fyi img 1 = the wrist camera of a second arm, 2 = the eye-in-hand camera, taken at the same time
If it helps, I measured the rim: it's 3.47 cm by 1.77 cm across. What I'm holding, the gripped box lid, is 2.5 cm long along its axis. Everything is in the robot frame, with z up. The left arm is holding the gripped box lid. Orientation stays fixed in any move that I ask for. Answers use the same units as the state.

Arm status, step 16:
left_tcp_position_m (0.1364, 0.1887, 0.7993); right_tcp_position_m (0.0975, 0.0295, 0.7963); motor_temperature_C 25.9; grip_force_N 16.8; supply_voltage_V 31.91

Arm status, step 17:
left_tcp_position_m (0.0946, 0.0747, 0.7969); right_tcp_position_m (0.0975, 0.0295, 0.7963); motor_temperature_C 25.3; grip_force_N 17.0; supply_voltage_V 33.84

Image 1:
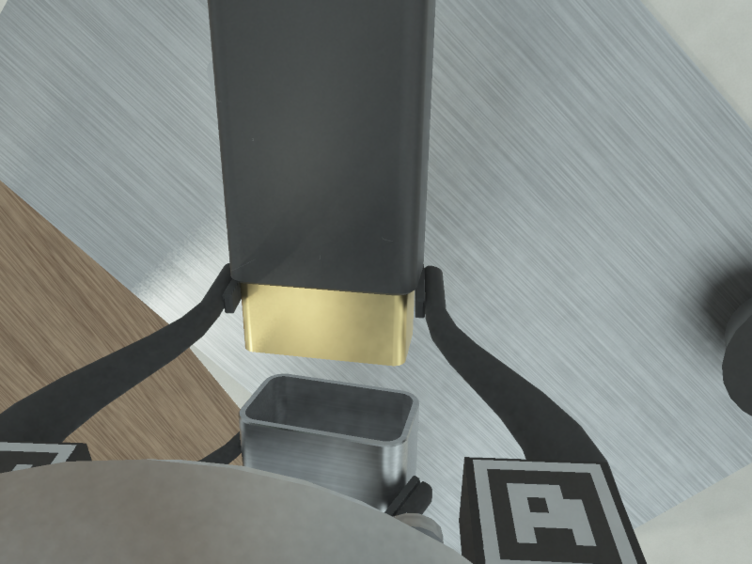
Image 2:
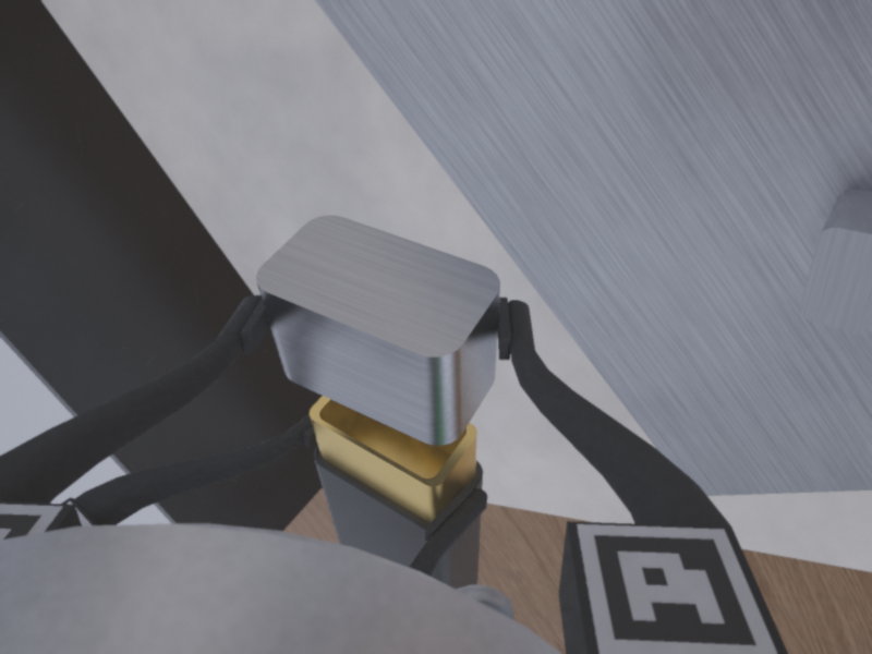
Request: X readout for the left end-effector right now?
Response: 0.0946 m
